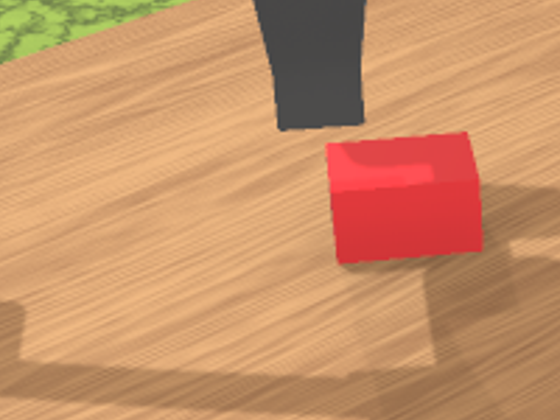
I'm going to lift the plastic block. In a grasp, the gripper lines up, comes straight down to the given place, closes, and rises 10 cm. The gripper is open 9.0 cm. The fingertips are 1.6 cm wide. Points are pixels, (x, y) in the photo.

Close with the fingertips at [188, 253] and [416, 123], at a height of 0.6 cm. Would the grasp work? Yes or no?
No
